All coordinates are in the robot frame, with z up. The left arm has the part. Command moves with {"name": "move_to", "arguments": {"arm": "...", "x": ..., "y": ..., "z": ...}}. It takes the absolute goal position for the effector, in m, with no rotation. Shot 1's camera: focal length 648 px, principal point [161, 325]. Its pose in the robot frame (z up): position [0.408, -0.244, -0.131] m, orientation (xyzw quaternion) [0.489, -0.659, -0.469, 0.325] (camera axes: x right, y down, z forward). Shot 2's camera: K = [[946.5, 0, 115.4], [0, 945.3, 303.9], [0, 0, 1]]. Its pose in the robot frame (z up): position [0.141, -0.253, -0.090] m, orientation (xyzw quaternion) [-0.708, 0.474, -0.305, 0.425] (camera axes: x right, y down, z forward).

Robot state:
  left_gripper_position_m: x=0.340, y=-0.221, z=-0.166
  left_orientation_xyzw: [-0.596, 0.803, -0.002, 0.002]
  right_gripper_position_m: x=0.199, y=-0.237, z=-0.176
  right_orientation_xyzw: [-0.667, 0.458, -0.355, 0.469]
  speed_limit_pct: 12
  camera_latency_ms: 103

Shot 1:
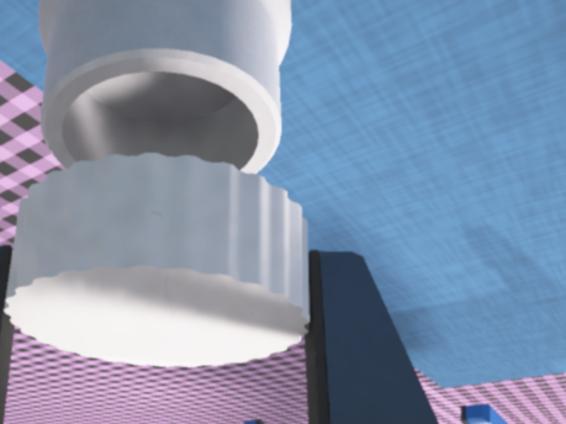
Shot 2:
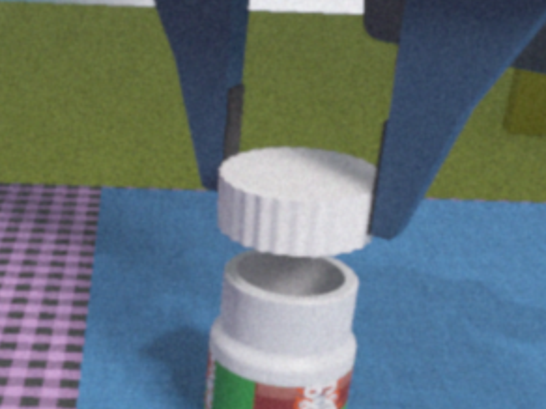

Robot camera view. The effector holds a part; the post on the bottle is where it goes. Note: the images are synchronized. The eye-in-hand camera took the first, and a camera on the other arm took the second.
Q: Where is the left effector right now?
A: x=0.340, y=-0.221, z=-0.166
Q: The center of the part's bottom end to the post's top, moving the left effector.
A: {"name": "move_to", "arguments": {"arm": "left", "x": 0.342, "y": -0.221, "z": -0.179}}
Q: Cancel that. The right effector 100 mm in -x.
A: {"name": "move_to", "arguments": {"arm": "right", "x": 0.099, "y": -0.237, "z": -0.176}}
